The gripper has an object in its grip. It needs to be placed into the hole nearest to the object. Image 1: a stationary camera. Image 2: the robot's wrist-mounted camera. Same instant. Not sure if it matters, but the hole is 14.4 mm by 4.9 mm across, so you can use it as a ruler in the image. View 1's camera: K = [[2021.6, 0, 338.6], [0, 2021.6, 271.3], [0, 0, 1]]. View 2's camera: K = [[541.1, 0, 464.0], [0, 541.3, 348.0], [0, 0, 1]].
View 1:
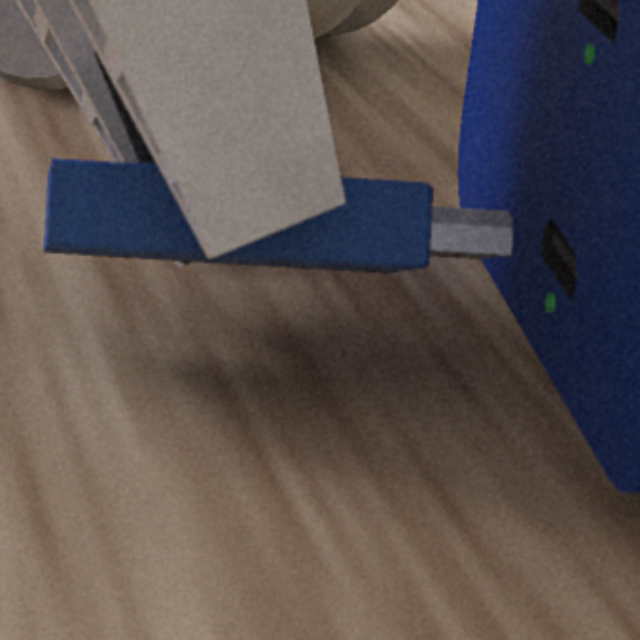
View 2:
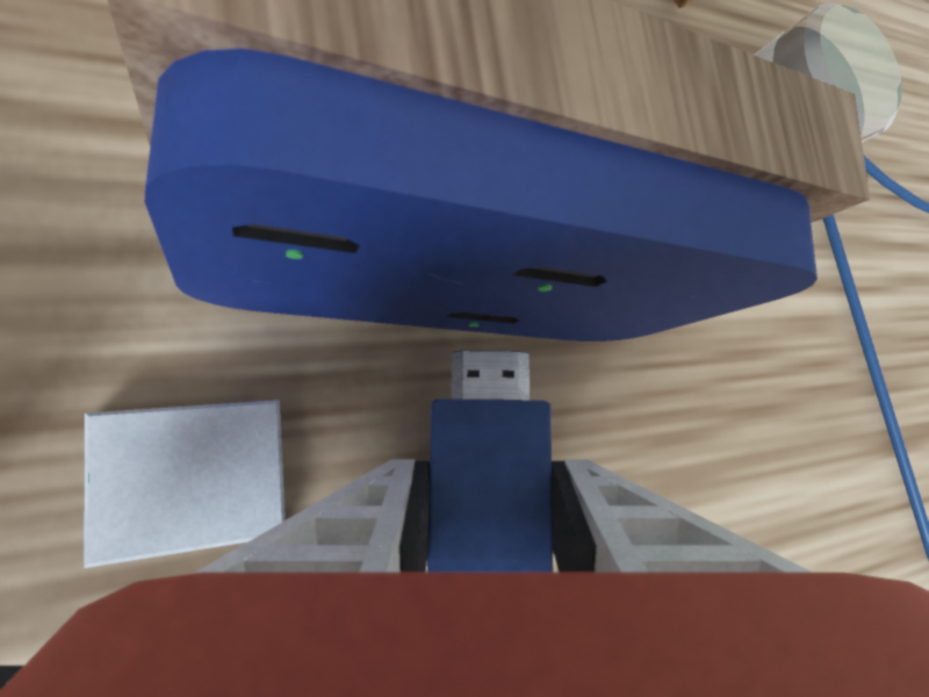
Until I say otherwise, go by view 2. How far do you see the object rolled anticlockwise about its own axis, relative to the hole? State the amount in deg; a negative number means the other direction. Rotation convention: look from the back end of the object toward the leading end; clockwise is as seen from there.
22.5
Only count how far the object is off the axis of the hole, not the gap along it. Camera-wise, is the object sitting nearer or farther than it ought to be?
nearer
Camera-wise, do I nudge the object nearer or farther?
farther
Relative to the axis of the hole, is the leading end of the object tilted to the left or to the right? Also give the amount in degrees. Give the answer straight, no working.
0.5° right
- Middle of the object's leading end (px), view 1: (498, 235)
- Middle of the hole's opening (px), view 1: (559, 256)
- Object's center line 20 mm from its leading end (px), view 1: (306, 223)
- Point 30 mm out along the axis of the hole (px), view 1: (273, 239)
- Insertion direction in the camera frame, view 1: [0.98, 0.05, 0.17]
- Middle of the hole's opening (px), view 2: (485, 317)
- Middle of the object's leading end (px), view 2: (490, 352)
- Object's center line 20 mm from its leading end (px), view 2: (489, 464)
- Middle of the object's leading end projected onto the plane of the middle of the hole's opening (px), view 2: (490, 315)
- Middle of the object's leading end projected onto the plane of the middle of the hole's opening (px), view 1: (562, 239)
